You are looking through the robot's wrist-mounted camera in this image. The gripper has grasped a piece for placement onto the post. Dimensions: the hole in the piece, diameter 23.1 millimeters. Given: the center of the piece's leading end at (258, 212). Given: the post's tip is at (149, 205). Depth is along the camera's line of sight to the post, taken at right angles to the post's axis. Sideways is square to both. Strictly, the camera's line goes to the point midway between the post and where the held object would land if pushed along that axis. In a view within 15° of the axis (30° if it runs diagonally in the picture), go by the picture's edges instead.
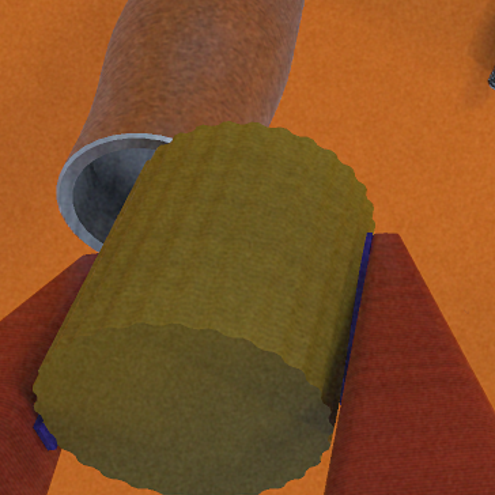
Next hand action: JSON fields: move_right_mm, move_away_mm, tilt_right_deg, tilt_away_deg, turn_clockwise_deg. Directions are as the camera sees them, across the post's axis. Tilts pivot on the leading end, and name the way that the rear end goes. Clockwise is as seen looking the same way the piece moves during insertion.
{"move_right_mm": -12.8, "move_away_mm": 6.9, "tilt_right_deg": 4, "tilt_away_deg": -6, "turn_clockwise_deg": 0}
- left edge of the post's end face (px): (60, 185)
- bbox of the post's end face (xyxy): [59, 138, 234, 267]
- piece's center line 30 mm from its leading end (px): (190, 411)
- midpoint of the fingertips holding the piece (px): (246, 252)
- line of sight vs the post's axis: 39°
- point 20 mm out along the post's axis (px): (109, 314)
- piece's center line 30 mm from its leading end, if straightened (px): (220, 395)
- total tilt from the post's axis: 8°
